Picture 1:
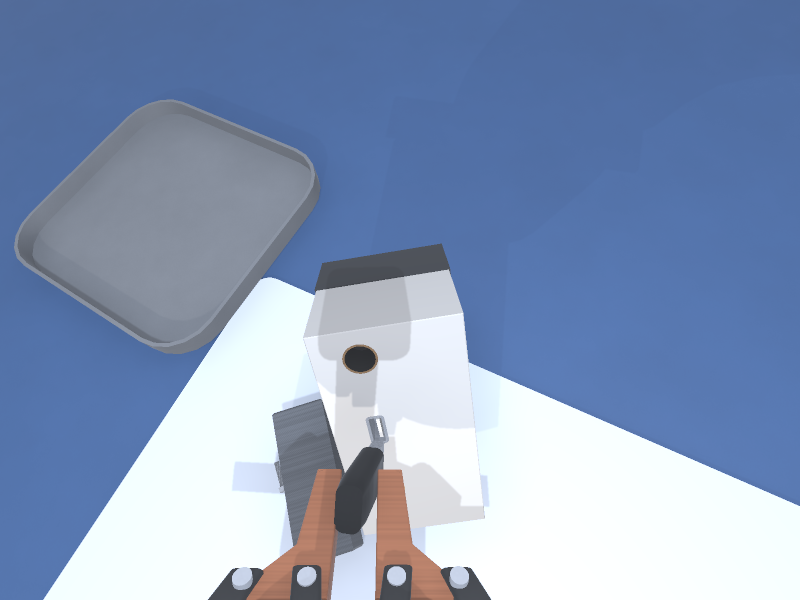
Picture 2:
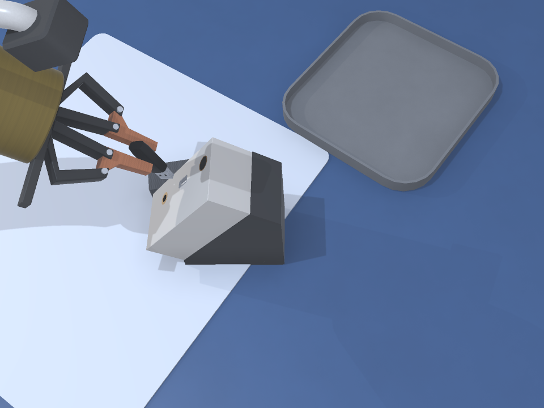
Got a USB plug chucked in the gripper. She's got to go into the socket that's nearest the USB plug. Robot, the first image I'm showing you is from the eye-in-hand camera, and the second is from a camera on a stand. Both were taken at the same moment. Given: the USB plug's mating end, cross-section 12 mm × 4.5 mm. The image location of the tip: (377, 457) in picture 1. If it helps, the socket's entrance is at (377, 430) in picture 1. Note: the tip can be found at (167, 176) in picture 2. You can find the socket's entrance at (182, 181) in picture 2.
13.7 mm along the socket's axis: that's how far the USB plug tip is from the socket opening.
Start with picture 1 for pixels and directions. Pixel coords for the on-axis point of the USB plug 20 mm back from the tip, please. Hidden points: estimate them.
(366, 477)
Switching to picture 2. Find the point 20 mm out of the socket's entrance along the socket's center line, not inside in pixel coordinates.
(160, 174)
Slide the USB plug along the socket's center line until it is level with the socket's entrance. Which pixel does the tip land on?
(182, 181)
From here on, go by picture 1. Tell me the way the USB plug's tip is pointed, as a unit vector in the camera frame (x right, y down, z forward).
[0.13, 0.03, 0.99]
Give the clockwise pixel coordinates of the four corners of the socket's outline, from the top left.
(368, 419), (380, 417), (386, 440), (374, 442)
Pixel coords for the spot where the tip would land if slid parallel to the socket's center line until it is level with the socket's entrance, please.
(377, 430)
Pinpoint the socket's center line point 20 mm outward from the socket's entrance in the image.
(377, 470)
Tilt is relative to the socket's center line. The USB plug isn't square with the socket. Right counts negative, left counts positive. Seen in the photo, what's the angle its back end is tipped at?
10°
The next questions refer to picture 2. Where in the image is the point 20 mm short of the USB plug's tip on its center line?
(153, 163)
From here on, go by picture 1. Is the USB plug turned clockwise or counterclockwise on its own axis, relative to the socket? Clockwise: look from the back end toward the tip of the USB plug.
clockwise
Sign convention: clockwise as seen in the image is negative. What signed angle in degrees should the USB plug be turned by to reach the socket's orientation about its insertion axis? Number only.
11
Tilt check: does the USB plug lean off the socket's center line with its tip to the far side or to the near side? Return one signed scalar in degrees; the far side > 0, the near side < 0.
29
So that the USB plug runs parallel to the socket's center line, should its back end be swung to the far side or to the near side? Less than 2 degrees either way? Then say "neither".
far side
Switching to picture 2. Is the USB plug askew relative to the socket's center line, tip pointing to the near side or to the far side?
far side
